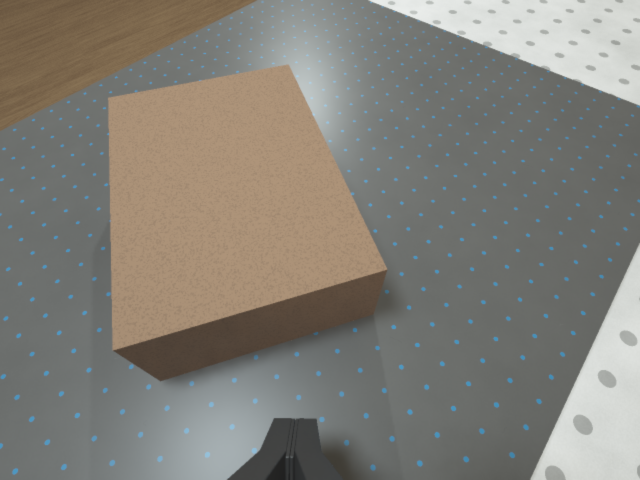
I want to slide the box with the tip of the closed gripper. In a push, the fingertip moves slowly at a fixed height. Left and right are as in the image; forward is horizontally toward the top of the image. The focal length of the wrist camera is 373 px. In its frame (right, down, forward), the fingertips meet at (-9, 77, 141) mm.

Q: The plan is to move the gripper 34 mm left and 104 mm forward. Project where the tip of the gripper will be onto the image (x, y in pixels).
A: (237, 221)

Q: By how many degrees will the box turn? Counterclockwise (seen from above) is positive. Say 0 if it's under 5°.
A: 0

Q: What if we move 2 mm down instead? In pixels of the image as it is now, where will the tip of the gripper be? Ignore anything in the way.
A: (295, 442)

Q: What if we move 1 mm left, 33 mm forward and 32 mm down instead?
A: (299, 374)

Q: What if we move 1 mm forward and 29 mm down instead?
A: (298, 444)

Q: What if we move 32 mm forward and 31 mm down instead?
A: (301, 374)
